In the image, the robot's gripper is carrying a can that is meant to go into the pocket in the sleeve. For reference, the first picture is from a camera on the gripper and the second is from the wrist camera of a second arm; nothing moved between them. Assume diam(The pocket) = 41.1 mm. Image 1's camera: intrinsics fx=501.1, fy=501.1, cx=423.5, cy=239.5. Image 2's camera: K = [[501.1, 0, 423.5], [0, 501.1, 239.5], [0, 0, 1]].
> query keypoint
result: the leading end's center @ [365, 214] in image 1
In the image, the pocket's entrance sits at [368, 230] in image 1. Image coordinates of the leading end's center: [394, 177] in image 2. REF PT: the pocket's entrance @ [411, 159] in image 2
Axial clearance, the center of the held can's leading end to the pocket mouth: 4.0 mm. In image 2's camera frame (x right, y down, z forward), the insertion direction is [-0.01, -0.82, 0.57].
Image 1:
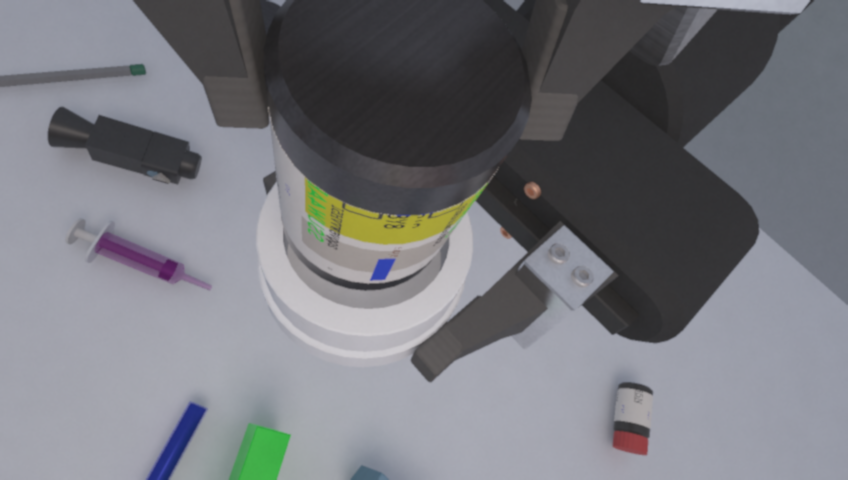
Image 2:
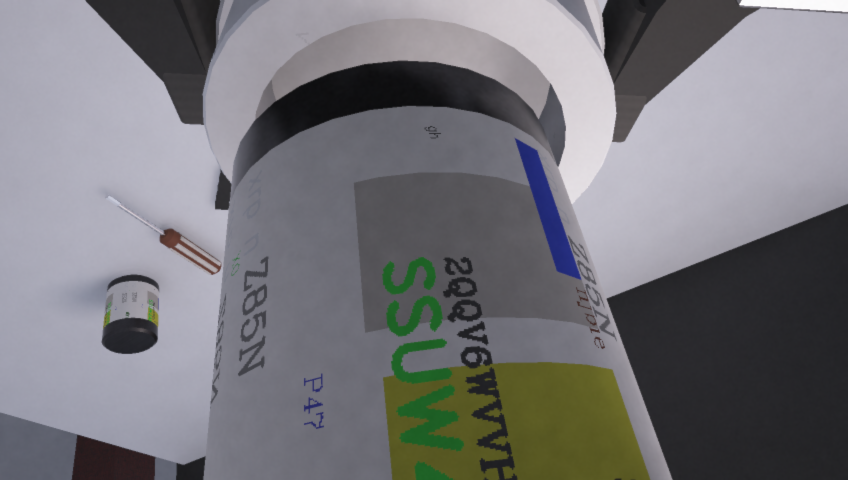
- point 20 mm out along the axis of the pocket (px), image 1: [373, 185]
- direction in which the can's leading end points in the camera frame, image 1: [-0.21, 0.35, 0.91]
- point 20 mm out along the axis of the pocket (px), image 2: [410, 288]
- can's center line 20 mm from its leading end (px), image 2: [412, 319]
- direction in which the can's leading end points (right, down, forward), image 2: [-0.13, -0.83, 0.53]
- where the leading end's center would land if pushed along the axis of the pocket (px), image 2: [394, 155]
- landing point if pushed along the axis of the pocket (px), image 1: [364, 222]

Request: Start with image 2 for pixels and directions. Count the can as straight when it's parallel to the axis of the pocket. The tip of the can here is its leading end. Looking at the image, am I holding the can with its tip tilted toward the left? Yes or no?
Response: Yes

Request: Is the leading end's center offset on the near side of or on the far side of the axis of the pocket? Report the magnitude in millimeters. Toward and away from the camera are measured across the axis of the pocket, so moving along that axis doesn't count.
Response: near side, 0.7 mm

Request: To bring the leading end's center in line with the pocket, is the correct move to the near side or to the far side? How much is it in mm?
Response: far side, 0.7 mm

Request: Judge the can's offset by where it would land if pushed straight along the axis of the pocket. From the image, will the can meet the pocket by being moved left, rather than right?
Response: No

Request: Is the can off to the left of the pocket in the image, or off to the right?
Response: It's off to the left.

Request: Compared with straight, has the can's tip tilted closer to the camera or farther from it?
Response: Closer to the camera.
